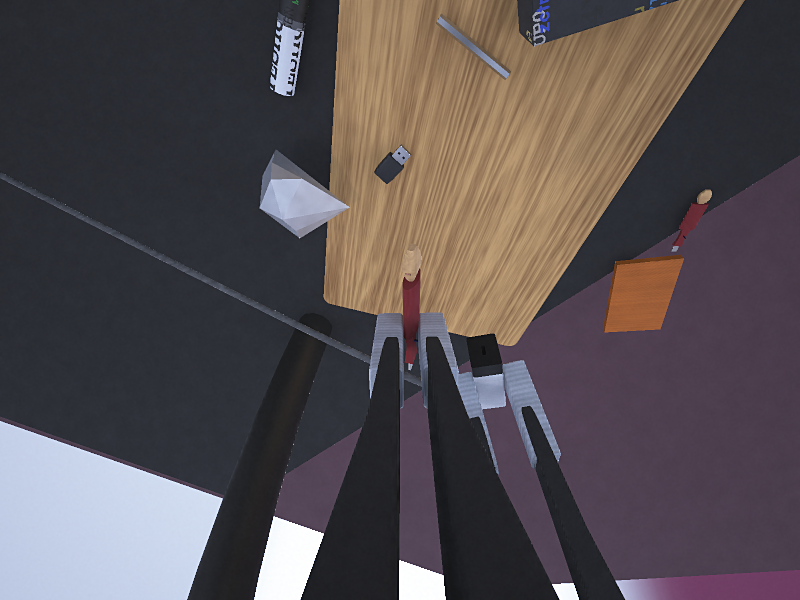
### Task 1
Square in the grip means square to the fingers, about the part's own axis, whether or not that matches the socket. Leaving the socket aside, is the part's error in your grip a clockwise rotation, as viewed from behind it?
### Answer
Yes
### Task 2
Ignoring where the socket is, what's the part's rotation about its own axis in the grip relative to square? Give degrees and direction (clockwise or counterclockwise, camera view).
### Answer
17° clockwise
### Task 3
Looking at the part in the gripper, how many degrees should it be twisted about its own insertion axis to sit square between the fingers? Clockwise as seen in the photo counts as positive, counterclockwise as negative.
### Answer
-17°
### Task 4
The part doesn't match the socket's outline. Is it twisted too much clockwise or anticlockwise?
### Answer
clockwise
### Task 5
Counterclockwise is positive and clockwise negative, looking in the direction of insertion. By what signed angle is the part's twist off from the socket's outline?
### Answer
-17°
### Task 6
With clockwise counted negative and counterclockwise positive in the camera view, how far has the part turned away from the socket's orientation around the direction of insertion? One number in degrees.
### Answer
-17°
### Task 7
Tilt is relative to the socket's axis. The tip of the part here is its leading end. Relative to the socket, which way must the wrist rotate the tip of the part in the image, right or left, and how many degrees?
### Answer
Right, 14 degrees
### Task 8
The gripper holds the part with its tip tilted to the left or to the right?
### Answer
The tip is tilted to the left.
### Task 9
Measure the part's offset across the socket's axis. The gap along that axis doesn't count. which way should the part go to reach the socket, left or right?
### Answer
right
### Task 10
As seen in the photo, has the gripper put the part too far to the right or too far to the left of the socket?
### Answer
It has put it too far to the left.
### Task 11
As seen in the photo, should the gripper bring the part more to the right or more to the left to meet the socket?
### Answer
It should bring it more to the right.
